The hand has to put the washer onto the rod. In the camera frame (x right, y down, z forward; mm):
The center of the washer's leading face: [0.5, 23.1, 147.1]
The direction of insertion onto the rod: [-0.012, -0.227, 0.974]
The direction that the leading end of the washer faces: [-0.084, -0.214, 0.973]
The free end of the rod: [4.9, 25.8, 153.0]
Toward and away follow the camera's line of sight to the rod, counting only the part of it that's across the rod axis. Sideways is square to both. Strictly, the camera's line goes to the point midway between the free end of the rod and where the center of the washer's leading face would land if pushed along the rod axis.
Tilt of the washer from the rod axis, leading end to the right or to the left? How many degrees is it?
Left, 4 deg

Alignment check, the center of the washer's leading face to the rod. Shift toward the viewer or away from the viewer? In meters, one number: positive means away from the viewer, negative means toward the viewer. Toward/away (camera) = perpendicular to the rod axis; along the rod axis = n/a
0.0043

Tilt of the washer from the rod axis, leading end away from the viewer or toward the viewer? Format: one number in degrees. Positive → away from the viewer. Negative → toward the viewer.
0

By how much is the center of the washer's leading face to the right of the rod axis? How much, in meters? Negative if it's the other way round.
-0.0042
